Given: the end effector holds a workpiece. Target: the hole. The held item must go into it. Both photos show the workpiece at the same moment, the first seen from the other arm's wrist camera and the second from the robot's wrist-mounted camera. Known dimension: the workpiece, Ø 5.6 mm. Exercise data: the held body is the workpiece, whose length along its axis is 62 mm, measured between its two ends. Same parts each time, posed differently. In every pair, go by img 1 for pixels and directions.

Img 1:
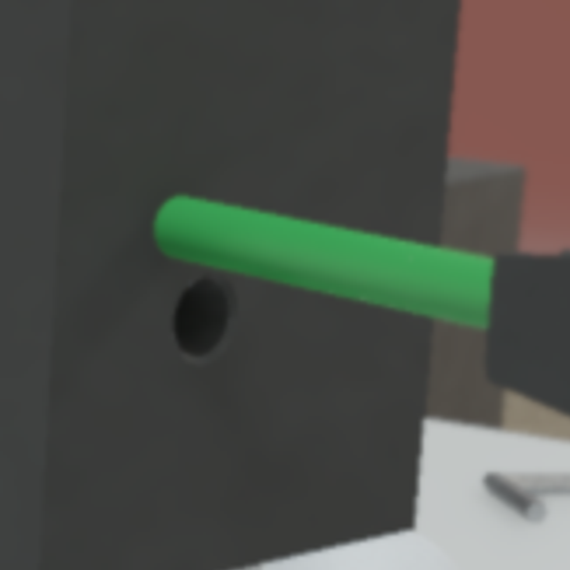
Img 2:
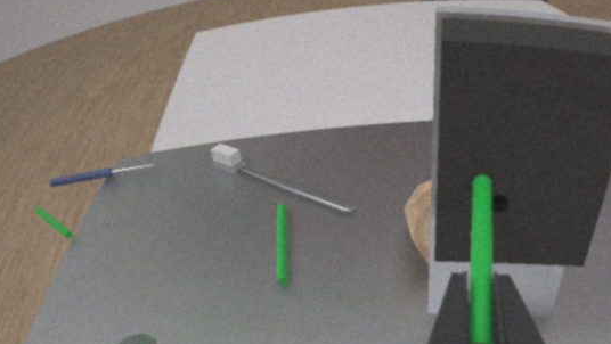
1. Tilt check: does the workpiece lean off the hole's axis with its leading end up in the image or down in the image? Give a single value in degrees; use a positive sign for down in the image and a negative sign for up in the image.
-0.7
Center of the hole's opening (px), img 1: (206, 319)
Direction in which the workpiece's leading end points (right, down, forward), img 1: [-0.72, -0.18, 0.67]

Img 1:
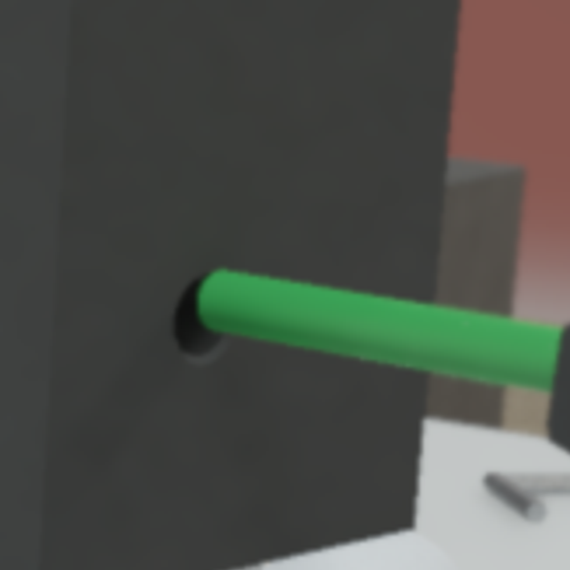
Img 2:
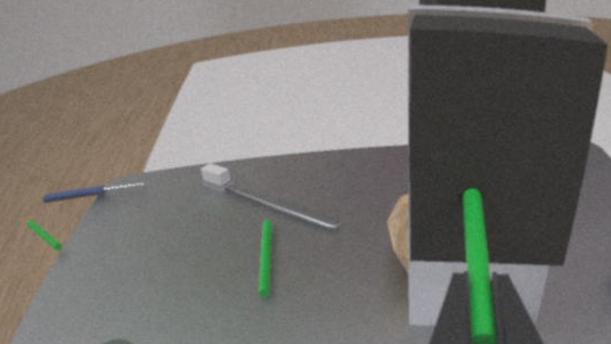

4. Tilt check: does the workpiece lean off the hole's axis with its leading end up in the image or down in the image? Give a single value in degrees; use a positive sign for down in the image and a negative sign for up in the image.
1.8
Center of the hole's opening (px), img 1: (206, 319)
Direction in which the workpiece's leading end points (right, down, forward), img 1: [-0.76, -0.15, 0.64]
